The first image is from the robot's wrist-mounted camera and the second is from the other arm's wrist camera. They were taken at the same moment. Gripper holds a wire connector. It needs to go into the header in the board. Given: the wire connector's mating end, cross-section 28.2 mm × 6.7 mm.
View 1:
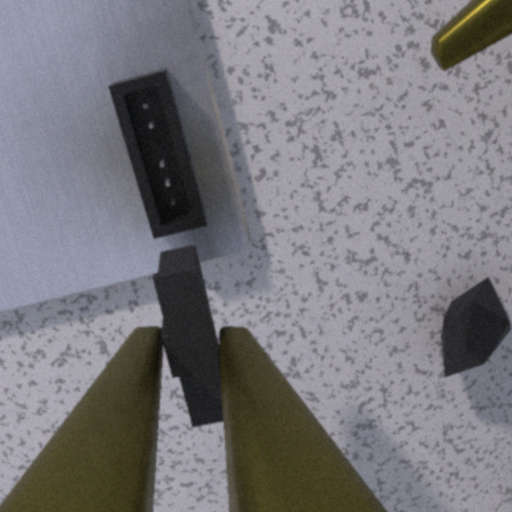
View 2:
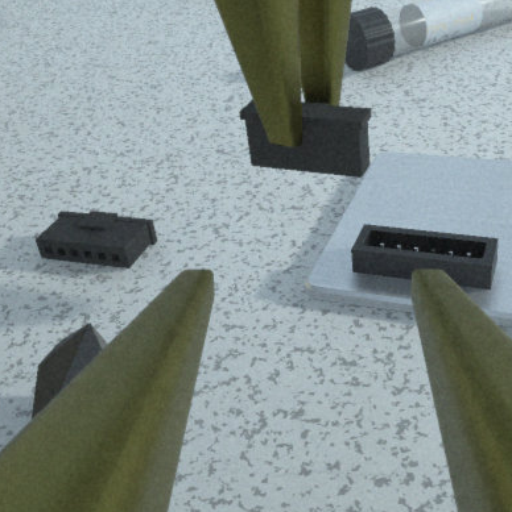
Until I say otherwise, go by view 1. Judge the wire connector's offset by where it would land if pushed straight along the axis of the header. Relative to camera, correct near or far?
Near

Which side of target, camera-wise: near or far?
Far.

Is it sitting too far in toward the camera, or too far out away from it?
Too far out away from it

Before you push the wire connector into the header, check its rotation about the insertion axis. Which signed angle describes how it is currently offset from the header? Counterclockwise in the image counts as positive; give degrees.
-2°

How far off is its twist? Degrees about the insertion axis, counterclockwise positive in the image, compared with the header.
-2

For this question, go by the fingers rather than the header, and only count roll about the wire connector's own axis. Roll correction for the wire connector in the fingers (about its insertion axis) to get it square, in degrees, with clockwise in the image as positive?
13°

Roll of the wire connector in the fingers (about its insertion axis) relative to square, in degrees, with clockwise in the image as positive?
-13°

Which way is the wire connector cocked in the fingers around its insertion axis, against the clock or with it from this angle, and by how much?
Against the clock, 13°

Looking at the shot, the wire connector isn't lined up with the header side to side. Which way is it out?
Right

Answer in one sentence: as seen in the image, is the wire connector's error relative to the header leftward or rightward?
Its error is rightward.

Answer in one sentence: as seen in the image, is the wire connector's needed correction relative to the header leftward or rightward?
Its needed correction is leftward.
